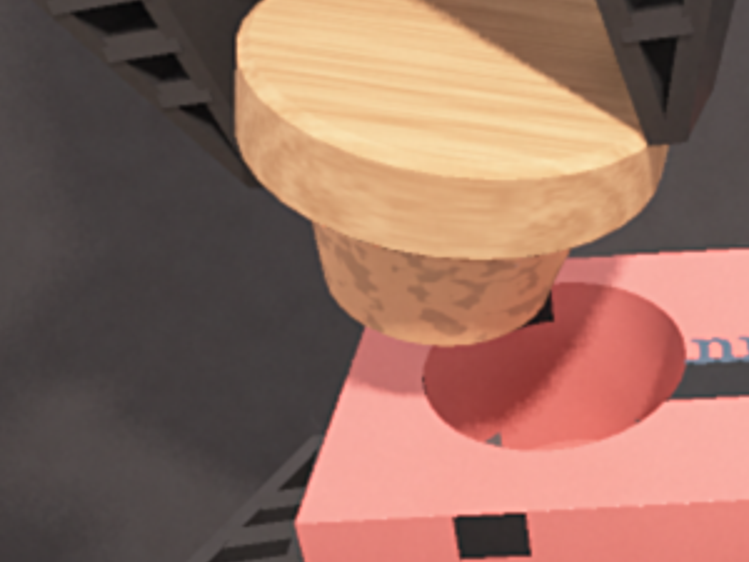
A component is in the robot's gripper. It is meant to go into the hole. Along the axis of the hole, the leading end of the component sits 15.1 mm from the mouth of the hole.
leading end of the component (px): (440, 267)
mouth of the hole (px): (555, 357)
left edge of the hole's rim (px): (422, 379)
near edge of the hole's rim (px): (573, 447)
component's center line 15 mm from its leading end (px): (455, 150)
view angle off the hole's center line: 52°
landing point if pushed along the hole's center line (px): (458, 380)
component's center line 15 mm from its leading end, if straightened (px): (420, 141)
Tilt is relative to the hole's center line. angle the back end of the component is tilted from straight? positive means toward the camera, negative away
+8°
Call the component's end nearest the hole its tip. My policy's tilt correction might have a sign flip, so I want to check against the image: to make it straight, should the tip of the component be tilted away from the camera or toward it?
The tip should be tilted toward the camera.
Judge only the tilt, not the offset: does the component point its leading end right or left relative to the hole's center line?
left
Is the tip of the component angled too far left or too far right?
Too far left
